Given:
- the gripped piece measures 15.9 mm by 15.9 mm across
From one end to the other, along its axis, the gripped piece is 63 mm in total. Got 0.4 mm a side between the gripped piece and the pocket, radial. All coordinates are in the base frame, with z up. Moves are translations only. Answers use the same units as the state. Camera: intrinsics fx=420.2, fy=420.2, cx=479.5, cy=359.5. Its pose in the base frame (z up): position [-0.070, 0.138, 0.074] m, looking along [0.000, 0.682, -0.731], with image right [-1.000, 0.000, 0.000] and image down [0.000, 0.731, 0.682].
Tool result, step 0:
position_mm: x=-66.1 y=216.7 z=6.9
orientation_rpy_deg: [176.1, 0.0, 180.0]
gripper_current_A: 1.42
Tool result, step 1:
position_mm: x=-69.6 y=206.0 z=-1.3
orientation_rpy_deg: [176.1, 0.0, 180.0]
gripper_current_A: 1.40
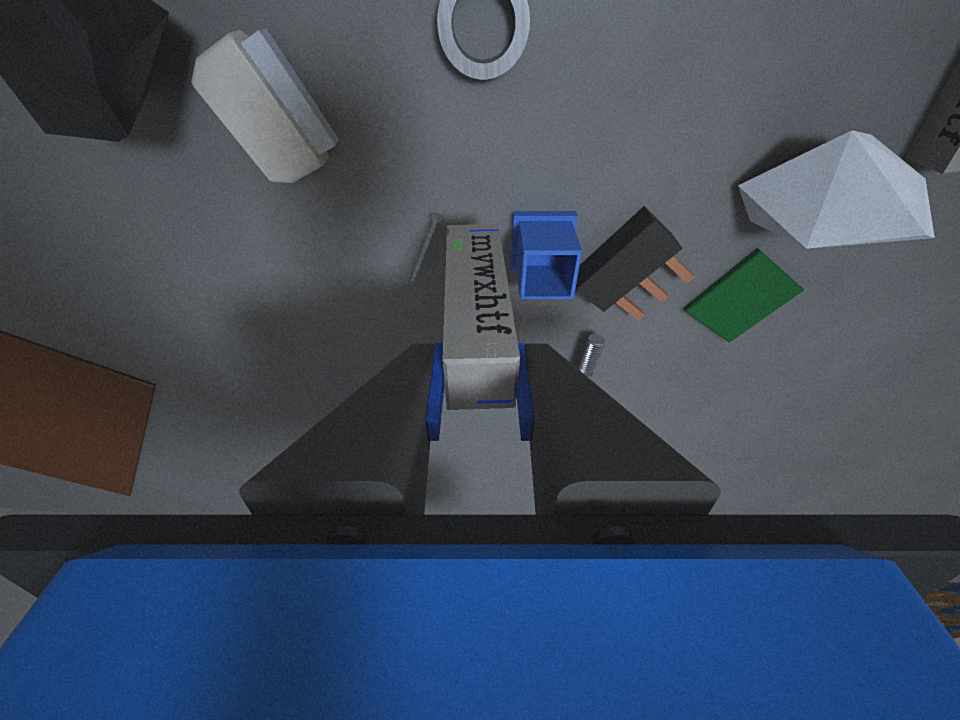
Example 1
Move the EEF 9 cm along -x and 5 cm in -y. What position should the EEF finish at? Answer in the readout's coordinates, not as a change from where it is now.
x=-159.6 y=156.0 z=-1.3

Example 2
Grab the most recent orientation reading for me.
[176.1, 0.0, 180.0]

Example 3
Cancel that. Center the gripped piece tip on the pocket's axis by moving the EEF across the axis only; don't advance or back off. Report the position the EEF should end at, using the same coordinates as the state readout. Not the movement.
x=-96.1 y=218.0 z=-1.3
